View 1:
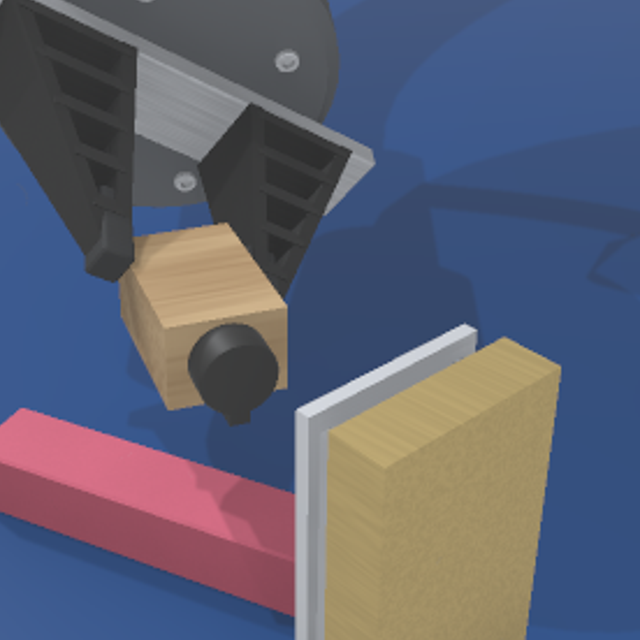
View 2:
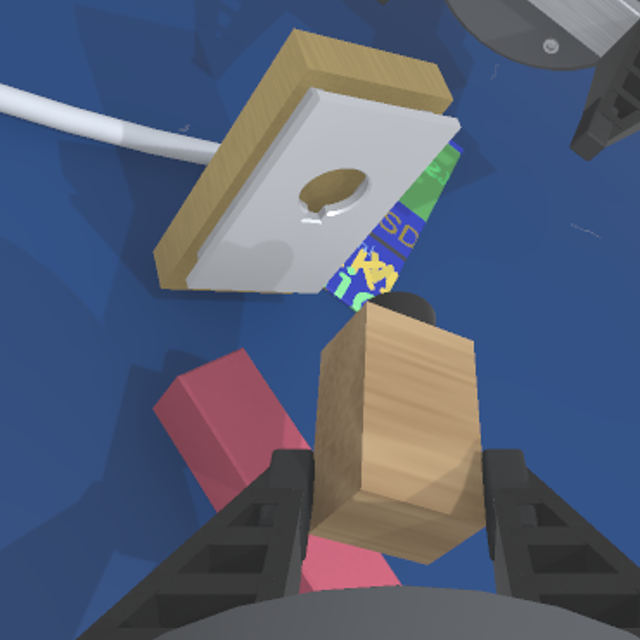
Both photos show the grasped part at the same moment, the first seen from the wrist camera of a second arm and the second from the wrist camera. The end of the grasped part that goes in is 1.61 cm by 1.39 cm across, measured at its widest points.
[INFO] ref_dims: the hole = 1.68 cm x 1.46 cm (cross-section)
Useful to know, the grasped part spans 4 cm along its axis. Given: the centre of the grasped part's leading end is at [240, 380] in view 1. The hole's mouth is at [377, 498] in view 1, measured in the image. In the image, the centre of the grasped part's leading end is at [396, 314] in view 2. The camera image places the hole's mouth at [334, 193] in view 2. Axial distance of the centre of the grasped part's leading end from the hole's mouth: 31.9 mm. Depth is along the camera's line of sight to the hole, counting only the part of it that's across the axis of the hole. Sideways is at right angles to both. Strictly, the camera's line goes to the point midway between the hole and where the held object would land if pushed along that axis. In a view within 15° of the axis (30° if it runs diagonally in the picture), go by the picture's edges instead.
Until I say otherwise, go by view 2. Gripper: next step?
Swing the grasped part's rear end 16° to the right and 14° further from the camera, pivoting on its tip. Shift the grasped part 3.3 mm to the left and 3.7 mm further from the camera. Then guide it straight in.
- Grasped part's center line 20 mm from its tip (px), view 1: [204, 321]
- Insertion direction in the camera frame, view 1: [0.66, 0.40, -0.63]
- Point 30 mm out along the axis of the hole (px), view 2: [379, 320]
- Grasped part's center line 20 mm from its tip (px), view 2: [396, 411]
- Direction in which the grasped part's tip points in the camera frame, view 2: [0.00, -0.71, 0.71]
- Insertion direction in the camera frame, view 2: [-0.31, -0.79, 0.53]
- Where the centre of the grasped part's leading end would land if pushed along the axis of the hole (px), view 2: [346, 177]
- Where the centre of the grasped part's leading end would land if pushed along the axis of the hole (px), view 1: [378, 471]
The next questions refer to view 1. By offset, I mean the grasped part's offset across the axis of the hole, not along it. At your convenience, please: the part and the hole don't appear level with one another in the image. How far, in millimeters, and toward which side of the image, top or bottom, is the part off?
Toward the top, 3.4 mm
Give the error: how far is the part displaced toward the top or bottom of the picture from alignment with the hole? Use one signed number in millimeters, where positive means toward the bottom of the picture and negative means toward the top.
-3.4 mm
